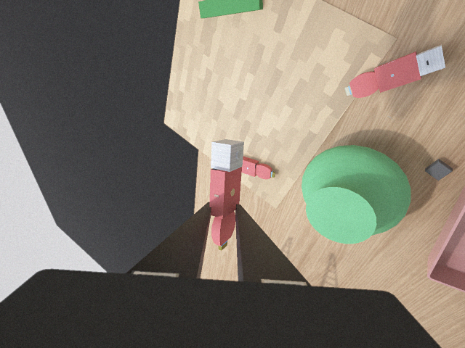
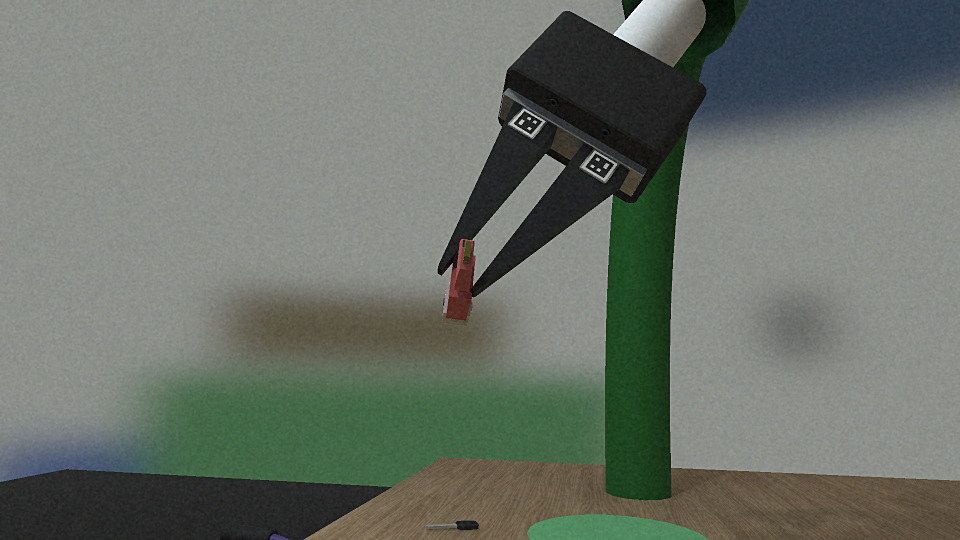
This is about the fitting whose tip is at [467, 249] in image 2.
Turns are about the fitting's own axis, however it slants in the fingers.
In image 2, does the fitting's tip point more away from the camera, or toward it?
Toward
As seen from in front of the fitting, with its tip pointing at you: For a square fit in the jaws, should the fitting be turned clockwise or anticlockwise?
Clockwise
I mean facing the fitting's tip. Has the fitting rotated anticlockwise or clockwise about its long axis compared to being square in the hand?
Anticlockwise
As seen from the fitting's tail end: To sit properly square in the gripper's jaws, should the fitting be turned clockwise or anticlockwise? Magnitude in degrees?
Anticlockwise, 30 degrees
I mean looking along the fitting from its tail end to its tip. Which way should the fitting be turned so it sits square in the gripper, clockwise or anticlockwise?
Anticlockwise
